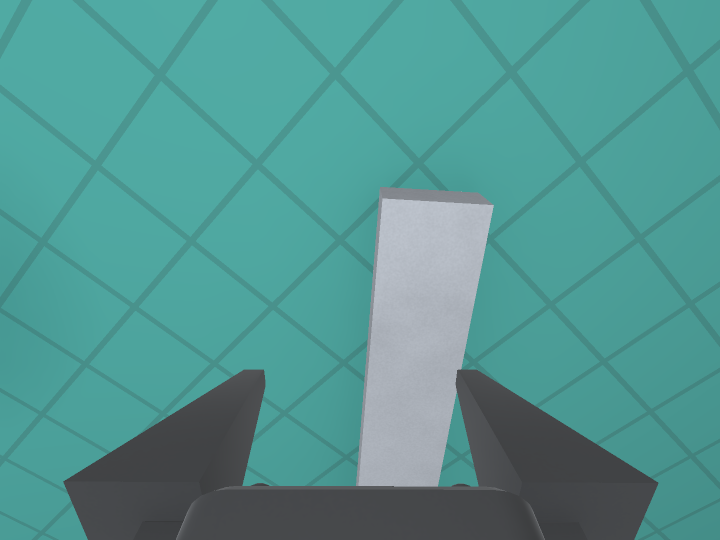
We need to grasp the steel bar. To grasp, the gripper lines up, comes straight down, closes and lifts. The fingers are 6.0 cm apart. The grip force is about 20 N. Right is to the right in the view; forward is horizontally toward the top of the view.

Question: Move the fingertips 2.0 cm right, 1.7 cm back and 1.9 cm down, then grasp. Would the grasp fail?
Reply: No.

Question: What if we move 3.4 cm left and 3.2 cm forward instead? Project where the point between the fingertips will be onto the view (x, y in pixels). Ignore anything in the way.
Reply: (240, 285)
